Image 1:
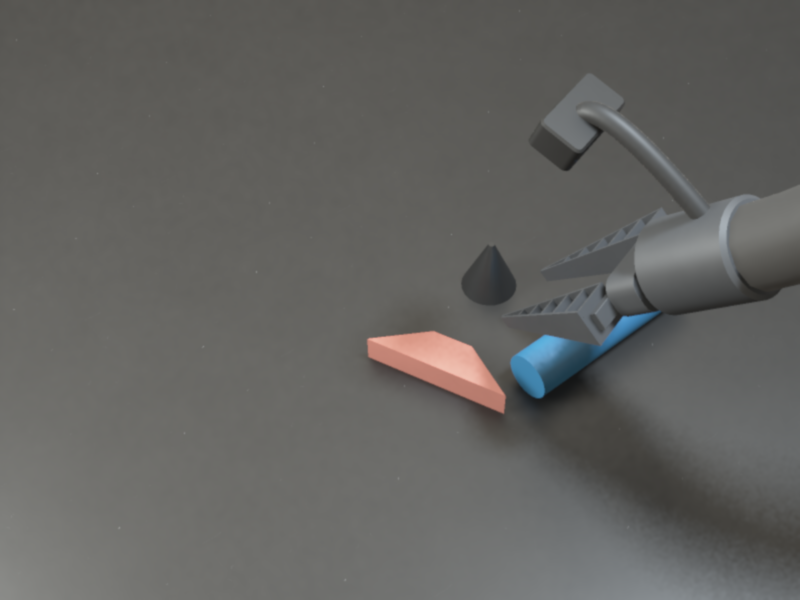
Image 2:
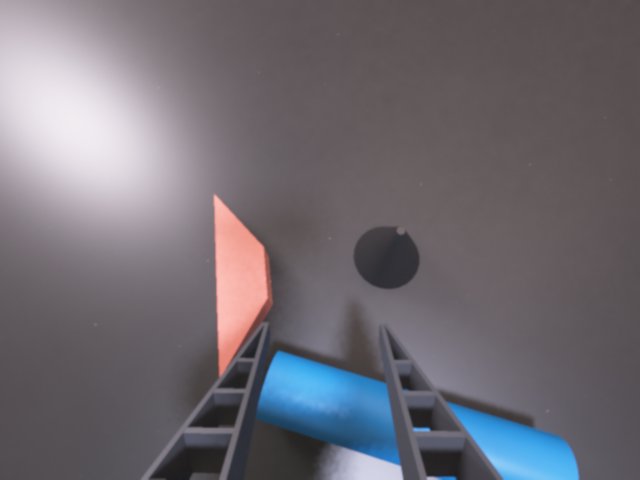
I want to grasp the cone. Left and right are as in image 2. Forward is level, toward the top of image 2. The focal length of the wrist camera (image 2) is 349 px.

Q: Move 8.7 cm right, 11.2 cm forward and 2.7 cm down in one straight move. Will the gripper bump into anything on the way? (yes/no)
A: no

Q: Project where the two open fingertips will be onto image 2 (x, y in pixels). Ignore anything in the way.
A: [414, 161] and [493, 162]
